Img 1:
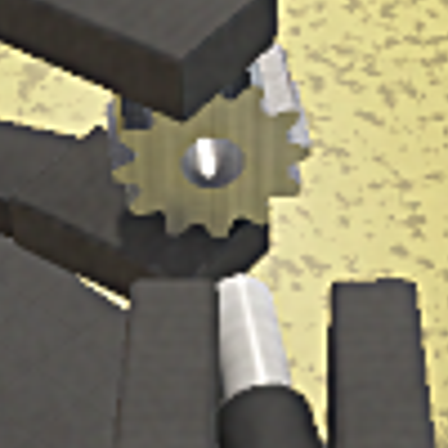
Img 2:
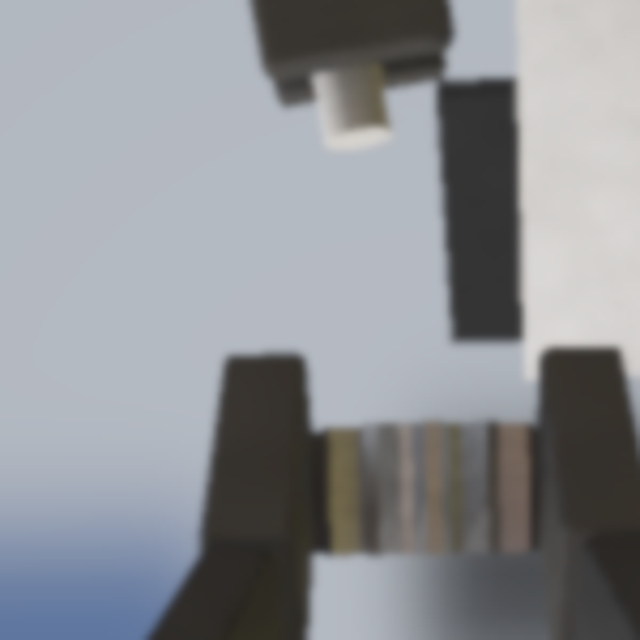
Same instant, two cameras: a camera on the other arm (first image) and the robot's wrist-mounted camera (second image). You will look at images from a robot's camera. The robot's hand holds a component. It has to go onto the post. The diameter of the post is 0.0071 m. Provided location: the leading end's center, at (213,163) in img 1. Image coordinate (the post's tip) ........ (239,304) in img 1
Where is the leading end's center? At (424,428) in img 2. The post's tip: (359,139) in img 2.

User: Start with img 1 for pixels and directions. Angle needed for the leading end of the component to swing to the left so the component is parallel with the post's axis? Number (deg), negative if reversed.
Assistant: -2
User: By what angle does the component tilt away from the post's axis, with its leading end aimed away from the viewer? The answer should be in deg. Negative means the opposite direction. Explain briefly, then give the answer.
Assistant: Leading end at (213,163)
10 mm back along its center line: (204,112)
If it were straight, that would be at (204,122)
The difference has a component of 10.7 px toward the viewer
At about 7.1 px/mm, that's 10.7 / 7.1 = 1.5 mm
Its rear end leans asin(1.5 / 10) = 9° that way, so its leading end points away from the viewer
Answer: 9
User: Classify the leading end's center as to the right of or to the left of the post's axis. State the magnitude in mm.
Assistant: Right, 0.5 mm
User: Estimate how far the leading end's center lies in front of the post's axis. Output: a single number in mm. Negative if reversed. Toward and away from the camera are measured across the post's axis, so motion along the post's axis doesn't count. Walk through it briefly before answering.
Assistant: Img 1: leading end at (213,163), post at (239,304)
Img 2: leading end at (424,428), post at (359,139)
Let g be the gap along the axis, d the offset away from img 1's camera, and s the offset to the right in img 1
s ≈ 0.5 mm
In img 1 it looks 17.2 mm out along the axis: 0.59 g - 0.81 d = 17.2
In img 2 it looks 30.4 mm out along the axis: 0.97 g + 0.04 d + 0.25 s = 30.4
Solving: g = 31.2 mm, d = 1.5 mm
Answer: -1.5
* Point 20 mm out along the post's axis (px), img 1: (217,203)
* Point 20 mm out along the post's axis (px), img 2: (392,326)
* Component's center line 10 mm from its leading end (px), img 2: (426,522)
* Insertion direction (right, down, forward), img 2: [-0.18, -0.98, -0.02]
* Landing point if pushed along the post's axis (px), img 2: (372,138)
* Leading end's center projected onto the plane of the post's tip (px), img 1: (246,314)
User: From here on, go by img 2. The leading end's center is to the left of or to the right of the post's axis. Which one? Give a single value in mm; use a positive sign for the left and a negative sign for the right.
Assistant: -1.4
